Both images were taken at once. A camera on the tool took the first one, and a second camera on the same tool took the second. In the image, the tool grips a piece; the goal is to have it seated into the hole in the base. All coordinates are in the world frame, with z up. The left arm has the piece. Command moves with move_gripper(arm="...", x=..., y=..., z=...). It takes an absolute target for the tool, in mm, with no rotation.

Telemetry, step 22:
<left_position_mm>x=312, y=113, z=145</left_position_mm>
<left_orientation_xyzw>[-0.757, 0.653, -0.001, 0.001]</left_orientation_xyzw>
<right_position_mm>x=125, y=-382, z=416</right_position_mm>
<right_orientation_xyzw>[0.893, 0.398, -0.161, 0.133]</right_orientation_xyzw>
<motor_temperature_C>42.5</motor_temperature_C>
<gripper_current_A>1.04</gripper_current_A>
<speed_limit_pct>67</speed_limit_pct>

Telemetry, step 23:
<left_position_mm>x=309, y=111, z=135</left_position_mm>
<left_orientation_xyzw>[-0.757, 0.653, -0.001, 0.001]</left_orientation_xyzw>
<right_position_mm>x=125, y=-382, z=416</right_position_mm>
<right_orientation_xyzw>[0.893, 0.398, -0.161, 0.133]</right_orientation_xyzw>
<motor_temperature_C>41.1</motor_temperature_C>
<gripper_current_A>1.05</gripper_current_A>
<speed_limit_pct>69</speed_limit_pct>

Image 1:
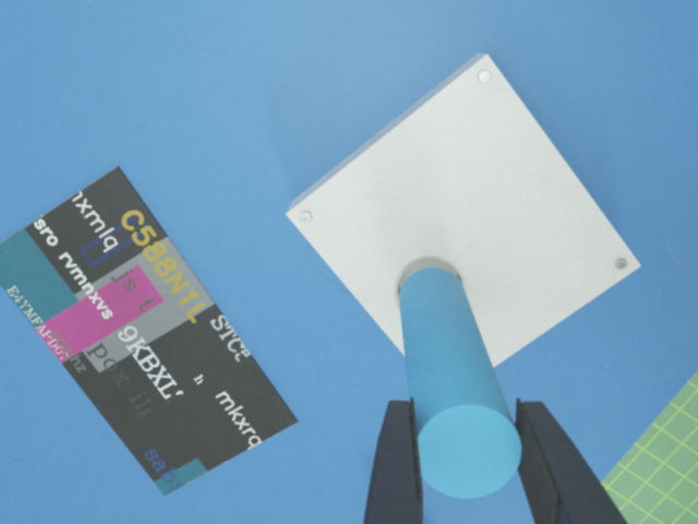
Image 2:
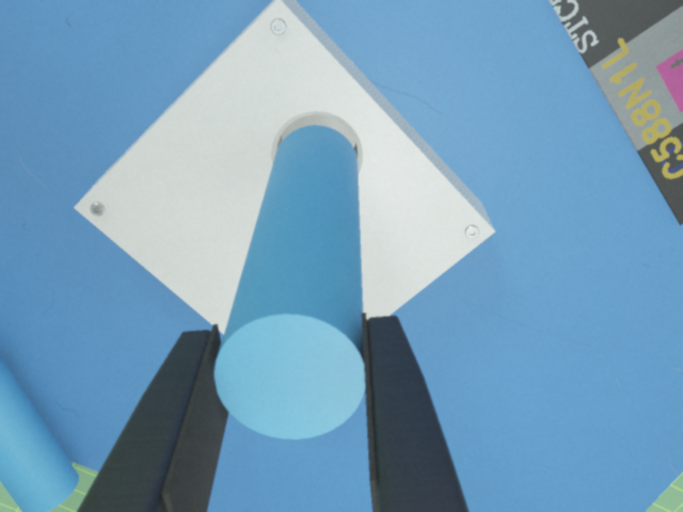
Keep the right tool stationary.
move_gripper(arm="right", x=125, y=-382, z=416)
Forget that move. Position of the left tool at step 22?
x=312, y=113, z=145
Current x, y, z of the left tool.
x=309, y=111, z=135
